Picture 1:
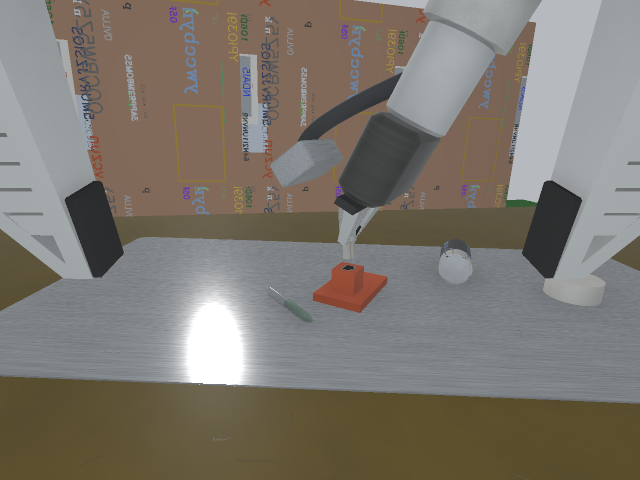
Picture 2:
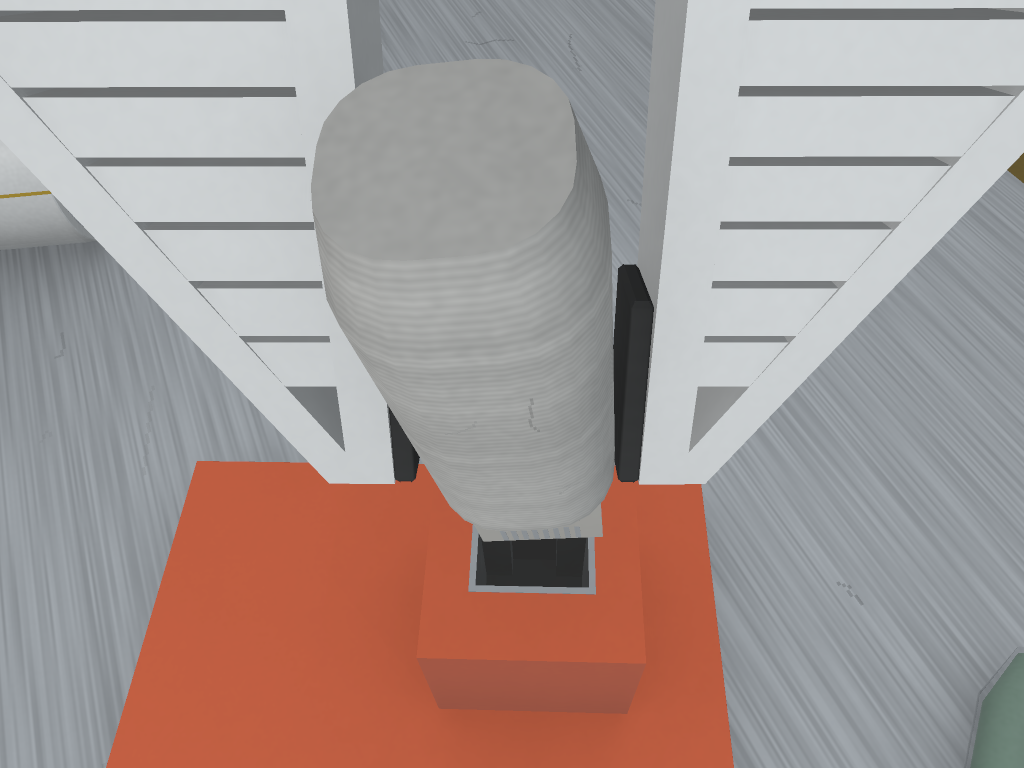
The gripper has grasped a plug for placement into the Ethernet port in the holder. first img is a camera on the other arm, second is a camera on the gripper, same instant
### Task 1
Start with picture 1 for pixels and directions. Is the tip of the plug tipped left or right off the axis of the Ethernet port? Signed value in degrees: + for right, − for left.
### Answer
6
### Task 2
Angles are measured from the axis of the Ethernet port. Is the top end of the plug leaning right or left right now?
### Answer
Left
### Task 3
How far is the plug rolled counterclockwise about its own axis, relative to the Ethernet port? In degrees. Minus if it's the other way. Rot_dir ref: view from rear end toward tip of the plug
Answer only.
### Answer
2
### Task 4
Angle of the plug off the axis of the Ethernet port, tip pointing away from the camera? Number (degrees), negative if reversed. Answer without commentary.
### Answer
-8
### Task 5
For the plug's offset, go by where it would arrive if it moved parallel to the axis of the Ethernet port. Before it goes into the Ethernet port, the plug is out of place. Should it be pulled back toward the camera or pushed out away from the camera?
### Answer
Pushed out
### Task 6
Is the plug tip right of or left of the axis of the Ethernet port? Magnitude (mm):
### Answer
0.5 mm right
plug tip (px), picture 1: [349, 257]
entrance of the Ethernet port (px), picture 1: [348, 267]
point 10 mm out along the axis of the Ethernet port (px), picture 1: [348, 257]
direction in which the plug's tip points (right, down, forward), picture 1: [0.06, 0.99, 0.12]
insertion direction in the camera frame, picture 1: [-0.03, 0.96, 0.27]
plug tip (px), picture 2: [542, 507]
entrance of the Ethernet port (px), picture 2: [532, 555]
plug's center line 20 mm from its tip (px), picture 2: [519, 426]
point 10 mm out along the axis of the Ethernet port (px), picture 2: [531, 514]
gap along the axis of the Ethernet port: 9.9 mm
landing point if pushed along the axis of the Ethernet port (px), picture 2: [542, 547]
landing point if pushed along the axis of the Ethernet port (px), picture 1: [348, 268]
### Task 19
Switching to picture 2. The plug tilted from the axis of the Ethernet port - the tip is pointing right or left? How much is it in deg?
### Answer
5° right
